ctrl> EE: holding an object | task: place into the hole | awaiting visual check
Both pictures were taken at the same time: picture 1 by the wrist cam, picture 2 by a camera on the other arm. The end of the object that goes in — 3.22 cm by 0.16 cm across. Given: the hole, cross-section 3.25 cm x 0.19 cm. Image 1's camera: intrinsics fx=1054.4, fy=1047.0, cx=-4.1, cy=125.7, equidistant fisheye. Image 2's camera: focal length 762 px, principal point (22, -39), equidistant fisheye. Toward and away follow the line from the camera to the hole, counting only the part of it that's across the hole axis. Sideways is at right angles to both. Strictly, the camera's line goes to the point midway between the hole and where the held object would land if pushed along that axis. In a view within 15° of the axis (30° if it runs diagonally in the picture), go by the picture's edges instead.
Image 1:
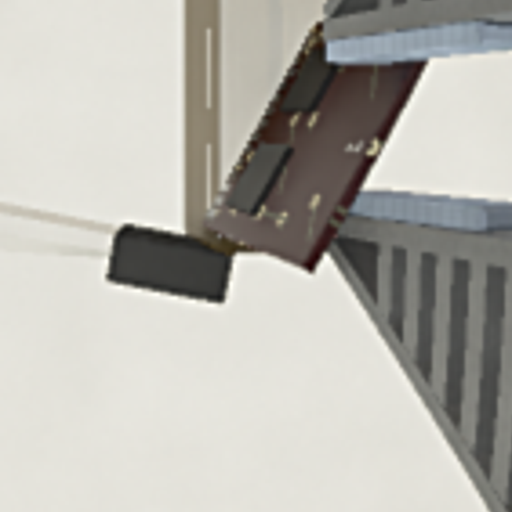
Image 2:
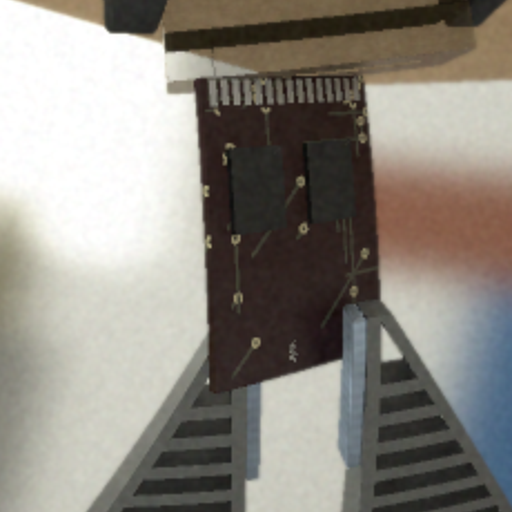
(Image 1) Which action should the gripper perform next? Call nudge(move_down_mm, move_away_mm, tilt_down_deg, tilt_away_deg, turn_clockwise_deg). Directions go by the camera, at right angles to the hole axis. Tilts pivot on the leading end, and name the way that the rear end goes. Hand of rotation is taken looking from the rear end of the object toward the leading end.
nudge(-5.6, 2.7, 0, 0, -30)
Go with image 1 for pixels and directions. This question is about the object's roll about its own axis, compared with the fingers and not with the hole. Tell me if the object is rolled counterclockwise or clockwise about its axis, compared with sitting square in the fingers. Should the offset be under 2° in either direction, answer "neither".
Clockwise
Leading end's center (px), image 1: (263, 125)
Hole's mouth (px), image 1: (278, 84)
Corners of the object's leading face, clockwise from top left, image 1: (313, 23), (322, 29), (209, 229), (200, 224)
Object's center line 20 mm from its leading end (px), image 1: (309, 126)
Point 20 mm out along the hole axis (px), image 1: (326, 77)
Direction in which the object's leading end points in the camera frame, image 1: [-0.03, -0.01, 1.00]
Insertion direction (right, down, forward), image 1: [-0.03, 0.00, 1.00]
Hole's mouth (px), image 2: (319, 74)
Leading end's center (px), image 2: (285, 77)
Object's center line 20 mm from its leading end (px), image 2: (296, 212)
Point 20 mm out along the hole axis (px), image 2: (331, 205)
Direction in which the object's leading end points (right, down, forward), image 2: [-0.04, -0.95, 0.30]
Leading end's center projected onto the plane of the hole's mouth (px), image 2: (285, 75)
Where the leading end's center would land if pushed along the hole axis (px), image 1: (262, 125)
